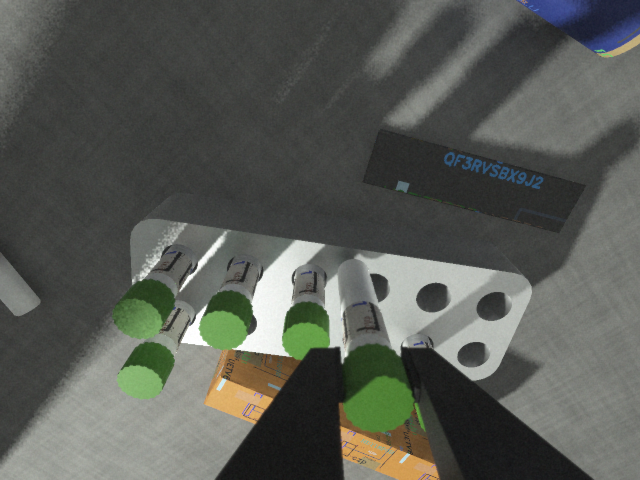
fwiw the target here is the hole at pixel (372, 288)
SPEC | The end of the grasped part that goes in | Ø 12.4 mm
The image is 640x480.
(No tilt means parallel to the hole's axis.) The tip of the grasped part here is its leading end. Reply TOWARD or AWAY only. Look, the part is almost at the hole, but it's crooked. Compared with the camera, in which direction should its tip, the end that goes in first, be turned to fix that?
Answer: TOWARD

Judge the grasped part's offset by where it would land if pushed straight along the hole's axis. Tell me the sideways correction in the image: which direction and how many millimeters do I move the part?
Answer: Right, 6.5 mm

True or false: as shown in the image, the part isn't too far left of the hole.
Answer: False

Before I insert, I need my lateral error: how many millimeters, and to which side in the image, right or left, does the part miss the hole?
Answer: 6.5 mm, left

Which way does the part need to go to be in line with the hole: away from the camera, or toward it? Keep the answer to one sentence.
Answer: It needs to go away from the camera.

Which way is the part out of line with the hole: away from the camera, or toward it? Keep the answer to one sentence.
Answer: It is out of line toward the camera.

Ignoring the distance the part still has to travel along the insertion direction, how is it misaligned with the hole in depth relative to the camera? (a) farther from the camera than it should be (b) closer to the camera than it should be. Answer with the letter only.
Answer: b
